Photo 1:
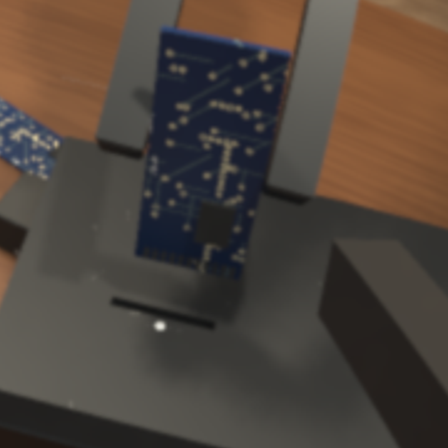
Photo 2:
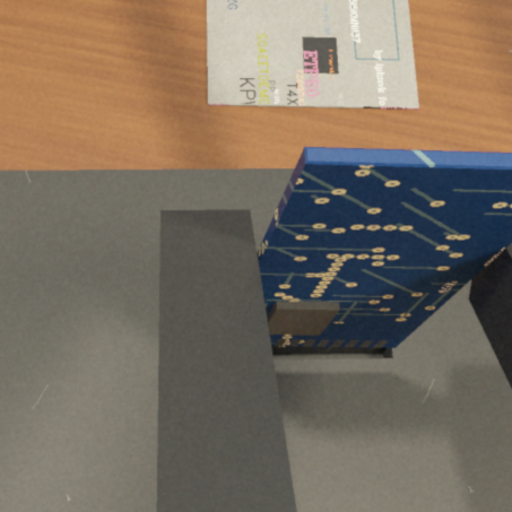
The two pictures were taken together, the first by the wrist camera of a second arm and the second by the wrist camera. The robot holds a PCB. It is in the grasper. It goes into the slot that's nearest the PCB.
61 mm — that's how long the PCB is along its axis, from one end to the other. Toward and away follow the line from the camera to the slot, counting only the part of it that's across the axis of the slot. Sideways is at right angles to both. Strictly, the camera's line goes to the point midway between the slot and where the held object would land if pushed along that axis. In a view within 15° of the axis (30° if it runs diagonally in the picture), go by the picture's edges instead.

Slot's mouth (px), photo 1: (163, 313)
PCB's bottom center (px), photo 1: (186, 266)
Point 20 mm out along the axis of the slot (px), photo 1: (175, 260)
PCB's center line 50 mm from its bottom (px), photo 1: (218, 88)
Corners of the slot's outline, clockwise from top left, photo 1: (112, 296), (216, 321), (214, 330), (109, 304)
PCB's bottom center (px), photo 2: (308, 341)
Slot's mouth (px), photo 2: (309, 351)
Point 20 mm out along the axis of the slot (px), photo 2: (332, 306)
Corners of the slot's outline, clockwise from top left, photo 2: (225, 343), (391, 341), (393, 358), (226, 360)
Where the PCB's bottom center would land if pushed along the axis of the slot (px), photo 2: (293, 372)
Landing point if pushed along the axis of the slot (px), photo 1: (176, 305)

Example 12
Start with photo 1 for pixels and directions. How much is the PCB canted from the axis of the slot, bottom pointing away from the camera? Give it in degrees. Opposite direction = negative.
-4

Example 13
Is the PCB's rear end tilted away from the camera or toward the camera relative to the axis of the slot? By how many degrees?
Away, 4 degrees

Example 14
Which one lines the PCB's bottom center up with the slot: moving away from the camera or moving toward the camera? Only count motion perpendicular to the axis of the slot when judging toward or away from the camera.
Toward

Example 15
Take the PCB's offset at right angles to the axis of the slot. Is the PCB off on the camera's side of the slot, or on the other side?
the other side

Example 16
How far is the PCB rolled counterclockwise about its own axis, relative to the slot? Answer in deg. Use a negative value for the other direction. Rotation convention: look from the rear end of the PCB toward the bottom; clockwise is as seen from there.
-1

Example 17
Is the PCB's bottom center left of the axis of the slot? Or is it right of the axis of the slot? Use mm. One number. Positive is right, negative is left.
3

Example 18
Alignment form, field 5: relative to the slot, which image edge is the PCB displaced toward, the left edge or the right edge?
Right edge

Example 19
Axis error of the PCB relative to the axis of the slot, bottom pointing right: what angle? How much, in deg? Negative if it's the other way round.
2

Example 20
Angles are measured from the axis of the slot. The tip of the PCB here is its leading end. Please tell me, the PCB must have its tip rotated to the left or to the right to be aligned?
To the left.
